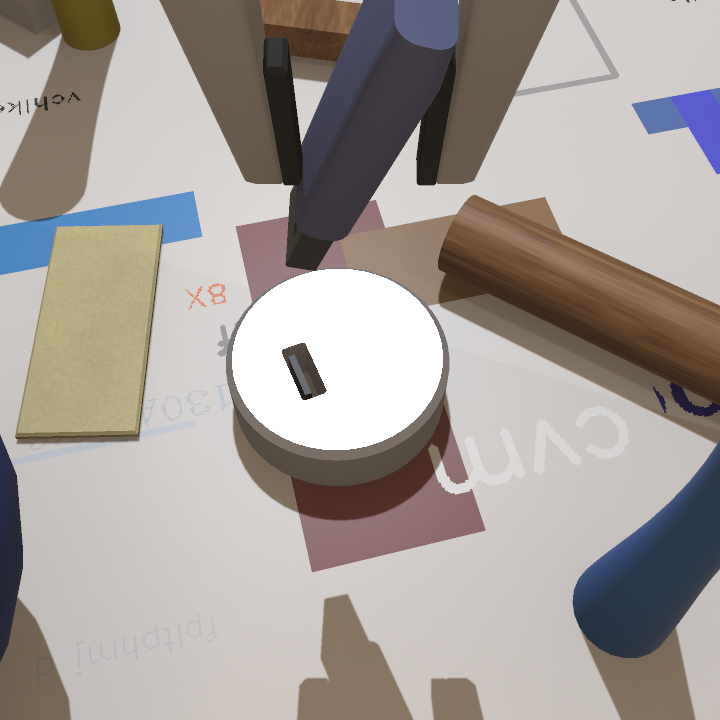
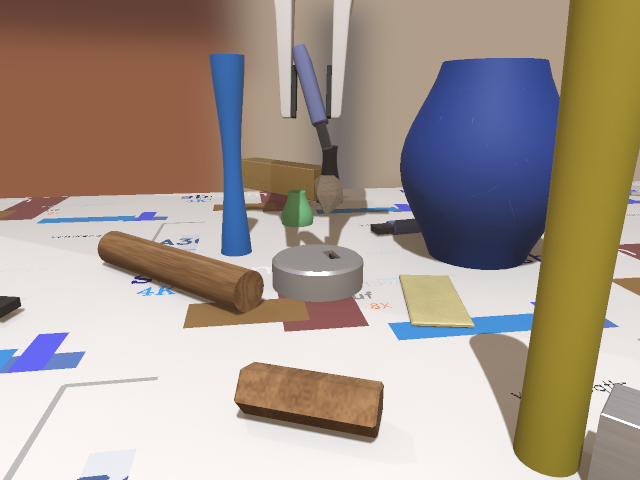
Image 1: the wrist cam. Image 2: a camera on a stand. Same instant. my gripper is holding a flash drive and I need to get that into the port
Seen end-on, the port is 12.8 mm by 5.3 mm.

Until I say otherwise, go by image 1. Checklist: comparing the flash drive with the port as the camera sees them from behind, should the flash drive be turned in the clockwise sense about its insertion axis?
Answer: No

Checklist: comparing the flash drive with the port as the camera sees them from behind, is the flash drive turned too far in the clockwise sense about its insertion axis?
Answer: Yes

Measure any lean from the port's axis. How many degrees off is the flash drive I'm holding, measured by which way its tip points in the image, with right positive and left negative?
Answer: -16°

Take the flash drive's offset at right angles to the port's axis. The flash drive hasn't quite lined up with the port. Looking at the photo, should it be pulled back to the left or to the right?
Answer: It should be pulled back to the left.

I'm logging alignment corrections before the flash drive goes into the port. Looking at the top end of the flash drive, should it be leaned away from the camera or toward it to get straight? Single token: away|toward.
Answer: away

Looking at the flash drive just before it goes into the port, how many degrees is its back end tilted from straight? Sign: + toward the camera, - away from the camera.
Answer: +13°

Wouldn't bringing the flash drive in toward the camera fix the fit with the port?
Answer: No
